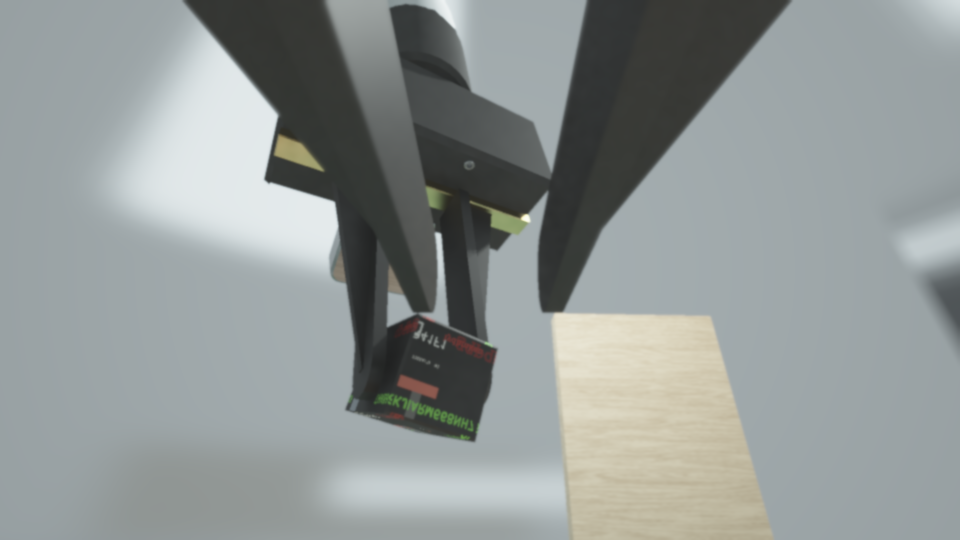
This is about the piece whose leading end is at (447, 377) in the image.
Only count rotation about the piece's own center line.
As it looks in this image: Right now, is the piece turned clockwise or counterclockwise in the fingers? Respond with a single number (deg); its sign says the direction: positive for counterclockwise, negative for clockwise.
-12
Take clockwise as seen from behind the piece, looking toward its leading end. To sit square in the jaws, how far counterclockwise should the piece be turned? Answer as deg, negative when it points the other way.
-12
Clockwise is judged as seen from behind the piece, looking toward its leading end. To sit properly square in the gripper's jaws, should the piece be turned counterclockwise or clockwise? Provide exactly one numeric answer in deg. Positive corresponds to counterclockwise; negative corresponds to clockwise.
-12
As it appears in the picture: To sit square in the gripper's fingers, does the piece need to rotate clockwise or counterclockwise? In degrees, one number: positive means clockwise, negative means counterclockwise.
-12
